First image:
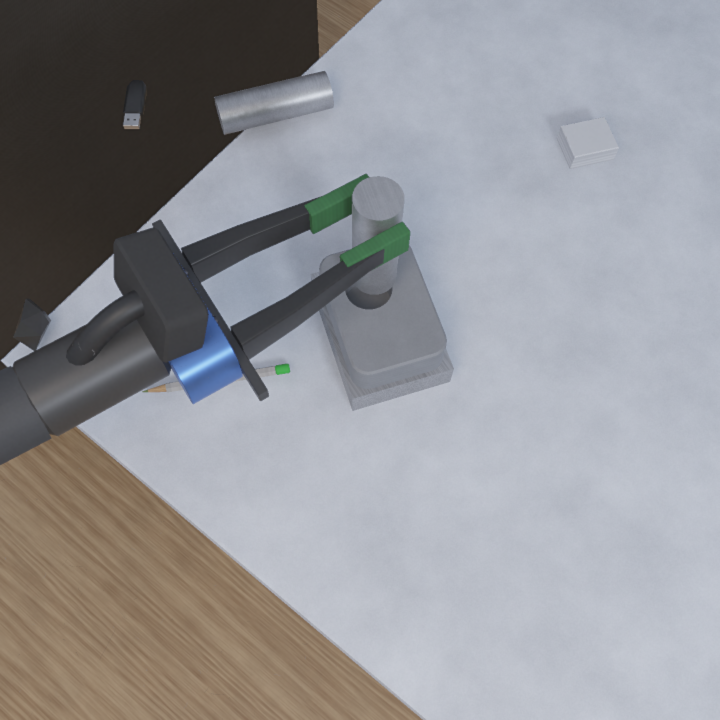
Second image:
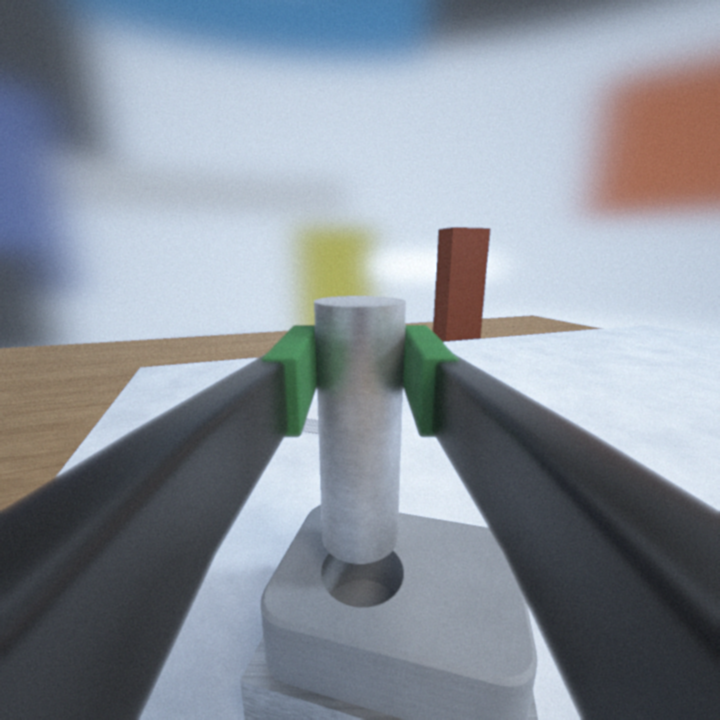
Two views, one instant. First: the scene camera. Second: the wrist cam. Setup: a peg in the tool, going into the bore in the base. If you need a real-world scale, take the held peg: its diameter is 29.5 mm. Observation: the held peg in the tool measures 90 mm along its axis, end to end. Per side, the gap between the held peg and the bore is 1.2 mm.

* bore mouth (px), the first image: (368, 288)
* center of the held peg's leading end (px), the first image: (374, 274)
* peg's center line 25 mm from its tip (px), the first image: (375, 255)
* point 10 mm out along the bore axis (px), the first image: (369, 281)
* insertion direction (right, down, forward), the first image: [-0.02, 0.40, 0.92]
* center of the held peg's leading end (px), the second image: (360, 533)
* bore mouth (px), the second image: (362, 569)
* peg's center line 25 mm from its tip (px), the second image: (360, 476)
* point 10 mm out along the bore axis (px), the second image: (362, 548)
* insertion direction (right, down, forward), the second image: [0.00, 0.96, 0.27]
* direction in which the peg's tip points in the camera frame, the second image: [0.00, 0.96, 0.27]
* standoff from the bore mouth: 13 mm
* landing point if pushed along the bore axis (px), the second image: (360, 560)
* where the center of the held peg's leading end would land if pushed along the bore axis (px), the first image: (373, 284)

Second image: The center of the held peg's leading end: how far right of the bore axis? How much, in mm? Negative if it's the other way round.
-1

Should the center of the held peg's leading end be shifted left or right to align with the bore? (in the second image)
right

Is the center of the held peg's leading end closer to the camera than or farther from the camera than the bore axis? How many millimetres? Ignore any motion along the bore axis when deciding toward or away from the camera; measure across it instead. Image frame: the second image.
4 mm farther

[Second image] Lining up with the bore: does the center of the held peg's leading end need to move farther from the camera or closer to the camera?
closer
